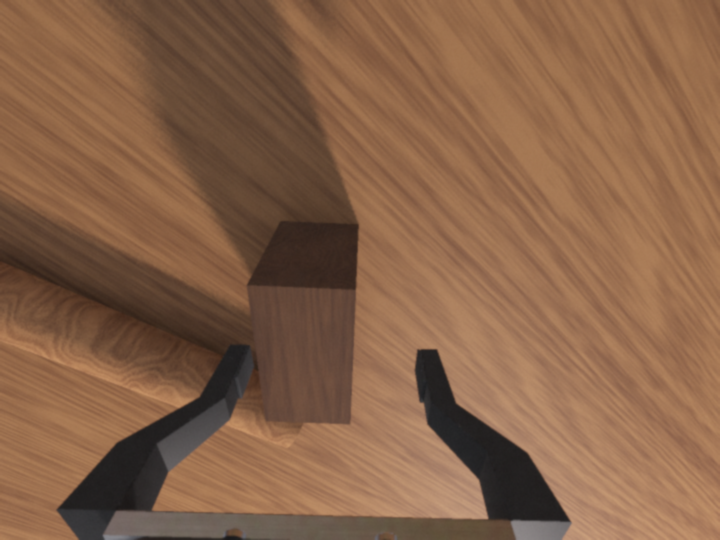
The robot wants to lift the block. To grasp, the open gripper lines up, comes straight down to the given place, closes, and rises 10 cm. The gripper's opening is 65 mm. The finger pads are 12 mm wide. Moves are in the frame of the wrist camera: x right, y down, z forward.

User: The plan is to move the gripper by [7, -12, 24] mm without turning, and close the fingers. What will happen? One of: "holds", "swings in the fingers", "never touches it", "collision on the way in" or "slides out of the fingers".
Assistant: collision on the way in

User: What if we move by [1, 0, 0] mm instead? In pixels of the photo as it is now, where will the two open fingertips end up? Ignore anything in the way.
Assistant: [254, 355] and [418, 359]

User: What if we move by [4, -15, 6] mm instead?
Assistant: [265, 315] and [421, 319]

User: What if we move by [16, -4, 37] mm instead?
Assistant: [305, 329] and [435, 332]

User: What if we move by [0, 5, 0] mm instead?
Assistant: [252, 367] and [415, 371]

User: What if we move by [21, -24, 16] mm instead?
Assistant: [310, 292] and [457, 295]

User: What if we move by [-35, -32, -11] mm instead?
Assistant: [148, 275] and [324, 279]

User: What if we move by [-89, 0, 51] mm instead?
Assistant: [115, 333] and [236, 336]
